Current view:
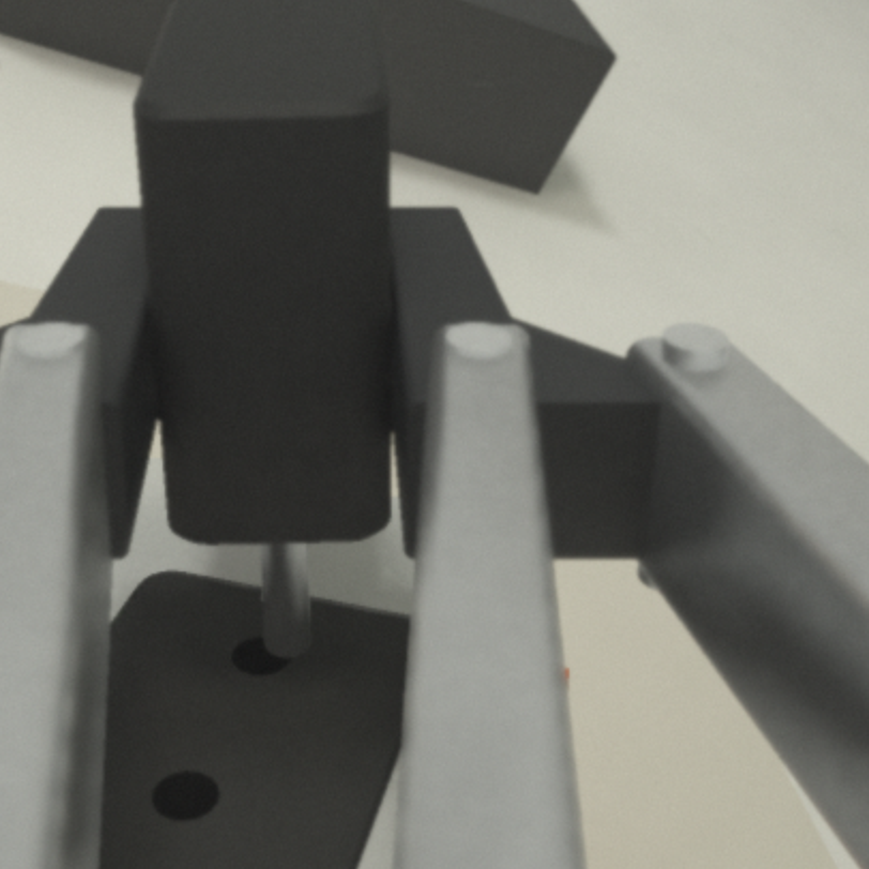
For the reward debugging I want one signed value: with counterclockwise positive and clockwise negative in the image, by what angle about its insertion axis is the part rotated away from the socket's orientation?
17°

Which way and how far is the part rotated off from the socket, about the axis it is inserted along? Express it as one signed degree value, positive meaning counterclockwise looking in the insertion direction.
+17°

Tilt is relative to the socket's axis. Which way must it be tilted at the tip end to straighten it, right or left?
left

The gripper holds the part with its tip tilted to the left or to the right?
The tip is tilted to the right.

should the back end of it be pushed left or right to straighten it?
right

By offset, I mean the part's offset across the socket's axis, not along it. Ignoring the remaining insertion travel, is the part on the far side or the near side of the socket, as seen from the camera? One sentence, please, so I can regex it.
It is on the far side.

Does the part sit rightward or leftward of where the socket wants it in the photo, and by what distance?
Rightward, 6 mm
